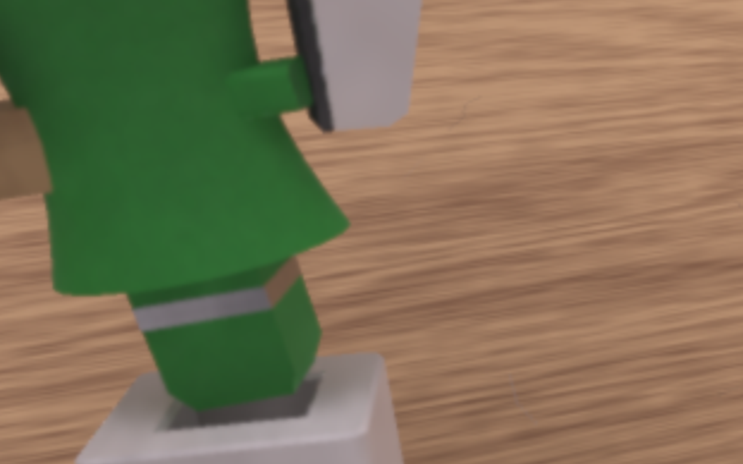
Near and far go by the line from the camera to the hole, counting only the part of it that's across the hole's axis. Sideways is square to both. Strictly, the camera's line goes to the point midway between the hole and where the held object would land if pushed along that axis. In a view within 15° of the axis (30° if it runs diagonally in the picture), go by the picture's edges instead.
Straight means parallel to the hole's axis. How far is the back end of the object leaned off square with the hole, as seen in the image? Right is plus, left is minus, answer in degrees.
-7.2°
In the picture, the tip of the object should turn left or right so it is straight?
left
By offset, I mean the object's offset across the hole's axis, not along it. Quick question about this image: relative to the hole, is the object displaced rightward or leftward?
It's displaced rightward.
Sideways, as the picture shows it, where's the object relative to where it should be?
Too far right
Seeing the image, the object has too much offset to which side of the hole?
The right
